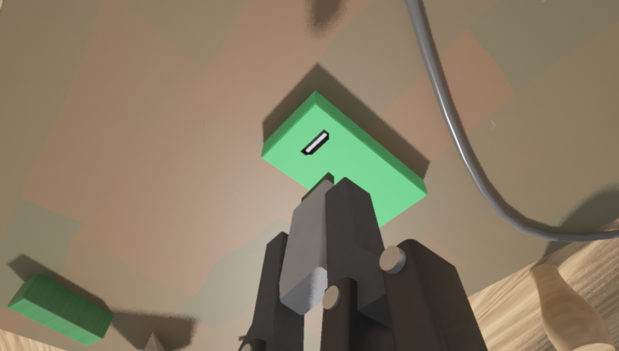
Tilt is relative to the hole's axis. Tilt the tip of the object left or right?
Left
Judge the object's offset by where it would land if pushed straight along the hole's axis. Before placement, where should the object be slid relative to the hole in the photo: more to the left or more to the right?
It should be slid more to the left.
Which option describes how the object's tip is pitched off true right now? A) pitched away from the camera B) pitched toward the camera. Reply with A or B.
A
